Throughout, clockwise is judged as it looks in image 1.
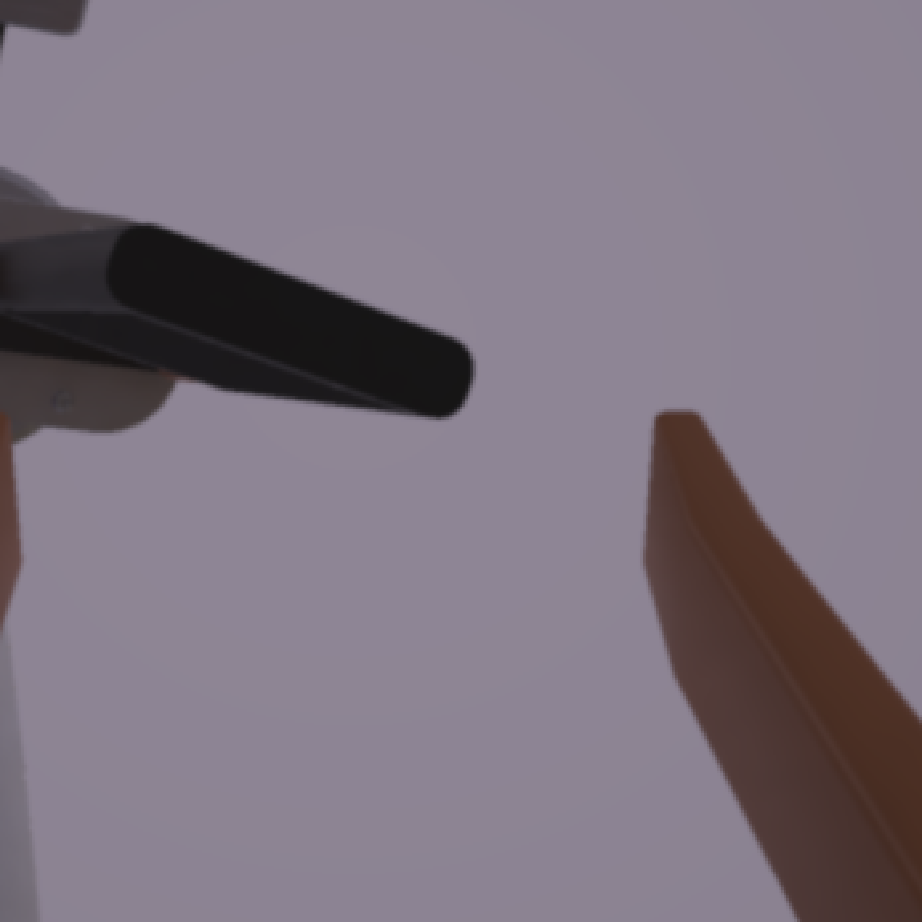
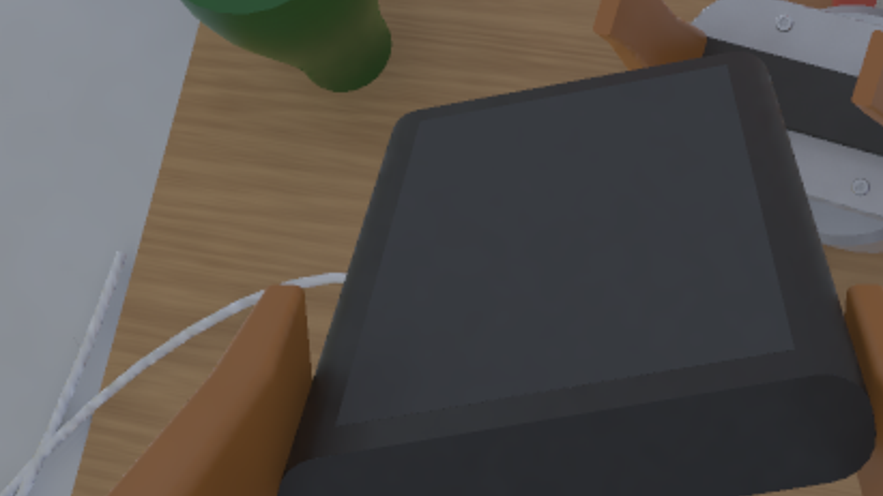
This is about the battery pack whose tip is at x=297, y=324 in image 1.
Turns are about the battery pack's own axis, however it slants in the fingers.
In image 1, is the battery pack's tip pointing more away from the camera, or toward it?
Toward
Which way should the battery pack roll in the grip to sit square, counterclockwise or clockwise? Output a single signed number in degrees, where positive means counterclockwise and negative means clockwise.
11
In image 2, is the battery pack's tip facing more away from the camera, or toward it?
Away
